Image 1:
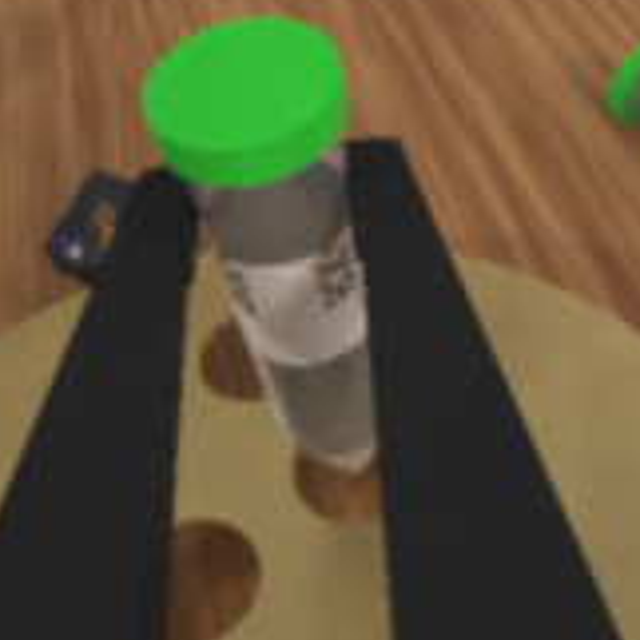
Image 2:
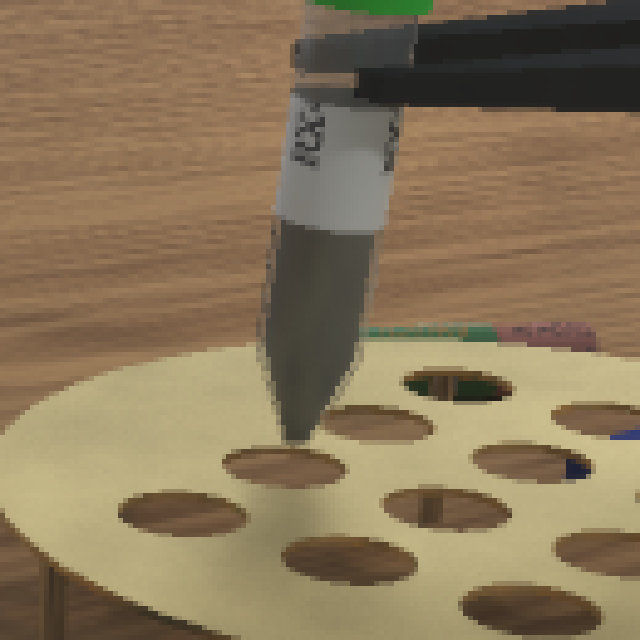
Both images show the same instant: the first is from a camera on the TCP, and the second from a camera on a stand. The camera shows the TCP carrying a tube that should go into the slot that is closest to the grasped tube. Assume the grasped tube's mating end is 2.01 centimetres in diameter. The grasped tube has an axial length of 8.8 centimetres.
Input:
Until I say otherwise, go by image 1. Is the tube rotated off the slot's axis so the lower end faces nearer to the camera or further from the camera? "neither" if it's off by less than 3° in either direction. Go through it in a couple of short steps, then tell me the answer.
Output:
Lower end at (353, 459)
50 mm back along its center line: (300, 280)
If it were straight, that would be at (309, 261)
The difference has a component of 15.1 px nearer to the camera
At about 4.95 px/mm, that's 15.1 / 4.95 = 3.1 mm
Its tail end leans asin(3.1 / 50) = 4° that way, so its lower end points further from the camera
So: further

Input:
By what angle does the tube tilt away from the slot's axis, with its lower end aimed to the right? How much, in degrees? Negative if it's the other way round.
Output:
2

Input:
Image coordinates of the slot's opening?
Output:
(355, 464)

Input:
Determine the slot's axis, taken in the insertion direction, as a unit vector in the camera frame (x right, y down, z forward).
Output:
[0.12, 0.75, 0.65]

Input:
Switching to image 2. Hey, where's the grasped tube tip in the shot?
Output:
(294, 443)

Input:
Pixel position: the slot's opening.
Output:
(284, 466)

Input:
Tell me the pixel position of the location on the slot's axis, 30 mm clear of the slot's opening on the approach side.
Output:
(295, 312)

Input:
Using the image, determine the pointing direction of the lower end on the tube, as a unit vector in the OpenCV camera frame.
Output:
[-0.10, 0.91, 0.40]

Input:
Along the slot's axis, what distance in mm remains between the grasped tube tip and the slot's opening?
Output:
4.4 mm

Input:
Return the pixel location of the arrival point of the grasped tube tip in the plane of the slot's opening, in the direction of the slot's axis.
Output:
(293, 465)

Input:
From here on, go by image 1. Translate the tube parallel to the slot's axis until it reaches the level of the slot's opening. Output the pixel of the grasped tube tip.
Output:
(357, 473)

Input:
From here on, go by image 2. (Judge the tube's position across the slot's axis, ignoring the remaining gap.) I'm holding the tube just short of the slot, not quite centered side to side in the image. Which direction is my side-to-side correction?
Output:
Leftward.

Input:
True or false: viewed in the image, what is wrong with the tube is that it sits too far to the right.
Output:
True
